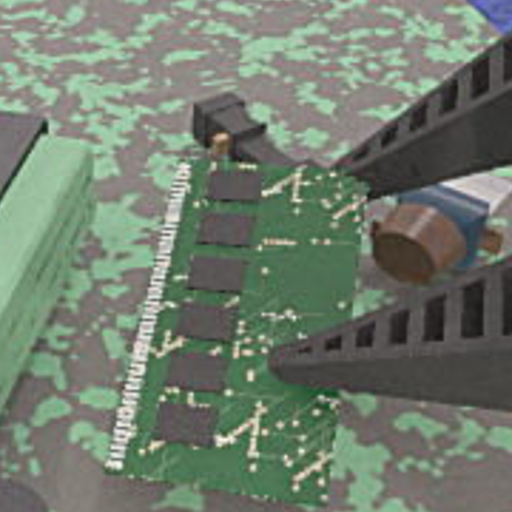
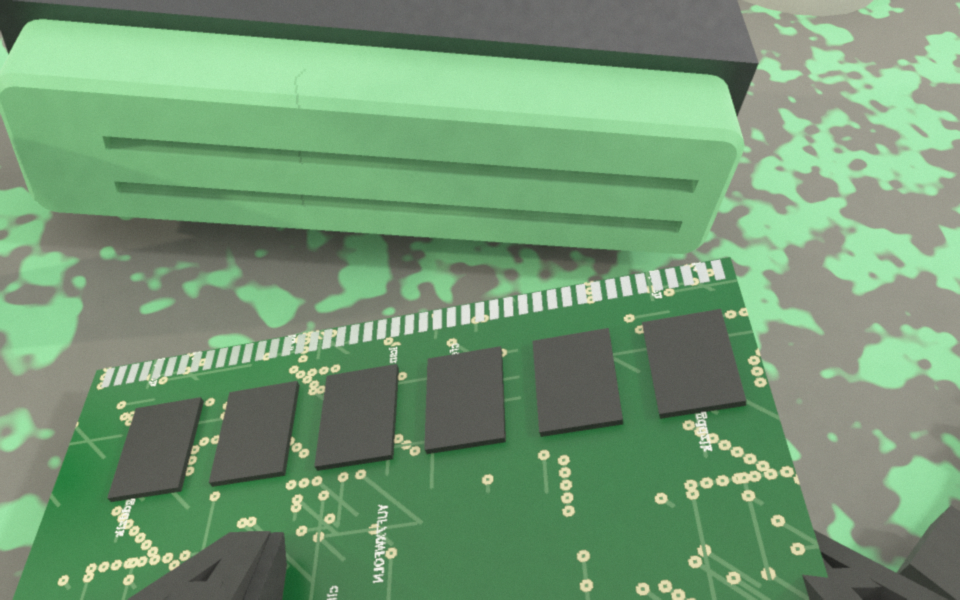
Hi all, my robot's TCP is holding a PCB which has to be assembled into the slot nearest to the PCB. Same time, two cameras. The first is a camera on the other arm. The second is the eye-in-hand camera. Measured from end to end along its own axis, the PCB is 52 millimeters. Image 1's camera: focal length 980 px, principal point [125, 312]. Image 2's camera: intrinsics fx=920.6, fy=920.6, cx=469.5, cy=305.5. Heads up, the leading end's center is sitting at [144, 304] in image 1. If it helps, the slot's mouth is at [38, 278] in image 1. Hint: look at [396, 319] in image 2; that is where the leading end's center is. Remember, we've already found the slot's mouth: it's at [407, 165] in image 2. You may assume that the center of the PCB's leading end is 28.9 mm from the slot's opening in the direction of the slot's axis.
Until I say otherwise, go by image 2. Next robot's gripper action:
Swing the PCB's tail end 5° further from the camera, pivoting on its leading end. Turn it 20° clockwise, as seen from its tail end. Move the PCB 3.2 mm nearer to the camera. Then slide it straight in.

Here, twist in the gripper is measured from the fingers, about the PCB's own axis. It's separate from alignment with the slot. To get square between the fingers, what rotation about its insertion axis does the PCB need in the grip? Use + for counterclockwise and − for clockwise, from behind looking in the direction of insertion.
-13°

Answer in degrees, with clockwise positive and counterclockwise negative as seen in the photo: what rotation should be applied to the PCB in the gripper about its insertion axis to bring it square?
+13°
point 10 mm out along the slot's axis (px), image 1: [74, 283]
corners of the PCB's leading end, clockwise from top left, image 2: [111, 366], [712, 258], [712, 267], [116, 373]
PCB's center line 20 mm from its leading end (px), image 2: [388, 434]
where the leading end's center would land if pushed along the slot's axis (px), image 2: [405, 180]
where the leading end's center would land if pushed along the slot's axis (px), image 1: [39, 287]
